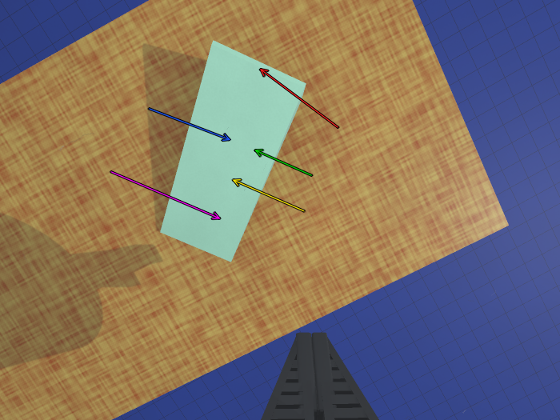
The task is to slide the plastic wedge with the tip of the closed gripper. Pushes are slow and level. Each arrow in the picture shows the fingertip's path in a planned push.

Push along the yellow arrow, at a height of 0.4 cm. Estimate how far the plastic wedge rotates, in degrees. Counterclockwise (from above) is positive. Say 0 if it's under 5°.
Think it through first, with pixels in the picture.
The push goes from [304, 211] to [233, 180].
In the picture, it goes mostly left.
The center of mass is at [236, 142].
The push's line passes below the center of mass.
Pushing left, below the center of mass, turns it clockwise.
Answer: -26
